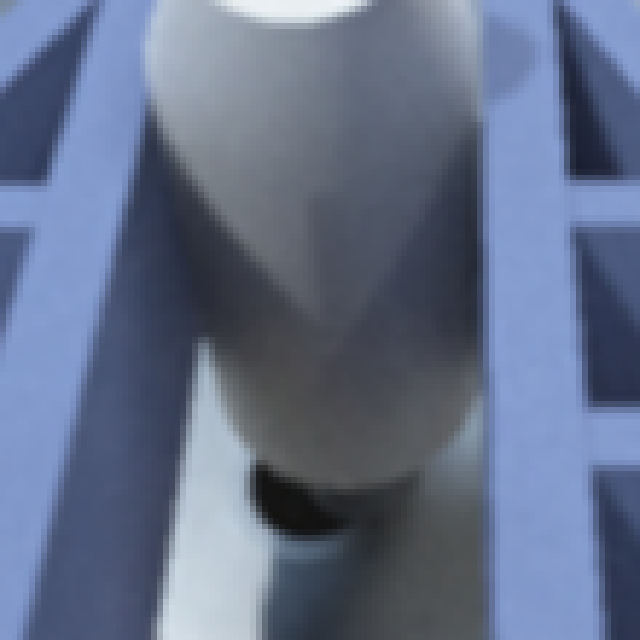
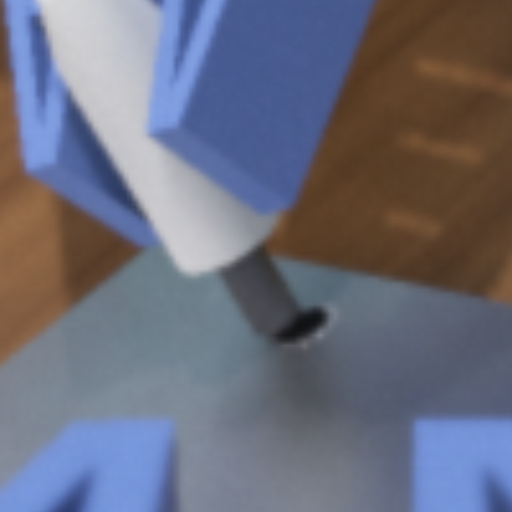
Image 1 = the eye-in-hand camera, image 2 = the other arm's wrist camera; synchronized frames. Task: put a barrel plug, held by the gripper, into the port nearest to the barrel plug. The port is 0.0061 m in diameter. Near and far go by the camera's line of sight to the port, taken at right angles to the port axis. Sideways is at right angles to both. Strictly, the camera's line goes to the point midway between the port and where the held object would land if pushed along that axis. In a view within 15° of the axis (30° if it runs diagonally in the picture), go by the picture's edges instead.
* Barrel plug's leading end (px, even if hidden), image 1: [363, 470]
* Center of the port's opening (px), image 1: [312, 479]
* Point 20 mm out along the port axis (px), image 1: [220, 271]
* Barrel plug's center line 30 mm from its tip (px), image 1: [320, 121]
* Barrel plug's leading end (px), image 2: [280, 325]
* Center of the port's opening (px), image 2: [302, 325]
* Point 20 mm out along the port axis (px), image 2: [225, 161]
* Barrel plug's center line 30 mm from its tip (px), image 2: [133, 81]
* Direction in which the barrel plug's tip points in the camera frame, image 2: [0.44, 0.77, 0.46]
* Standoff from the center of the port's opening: 0.4 mm
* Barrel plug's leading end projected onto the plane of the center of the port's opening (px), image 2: [281, 328]
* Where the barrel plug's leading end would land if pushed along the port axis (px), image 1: [364, 474]

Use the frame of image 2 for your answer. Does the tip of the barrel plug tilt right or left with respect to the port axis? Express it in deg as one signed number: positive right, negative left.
5.3

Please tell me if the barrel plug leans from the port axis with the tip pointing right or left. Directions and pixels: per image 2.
Right

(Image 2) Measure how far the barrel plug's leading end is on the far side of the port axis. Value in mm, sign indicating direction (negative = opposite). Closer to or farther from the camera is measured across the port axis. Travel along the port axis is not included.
1.4

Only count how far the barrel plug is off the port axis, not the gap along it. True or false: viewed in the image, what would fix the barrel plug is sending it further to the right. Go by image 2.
True

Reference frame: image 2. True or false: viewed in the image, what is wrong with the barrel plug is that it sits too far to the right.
False

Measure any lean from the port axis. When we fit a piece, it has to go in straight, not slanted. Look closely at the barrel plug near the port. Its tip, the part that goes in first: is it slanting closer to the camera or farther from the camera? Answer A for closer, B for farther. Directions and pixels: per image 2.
A
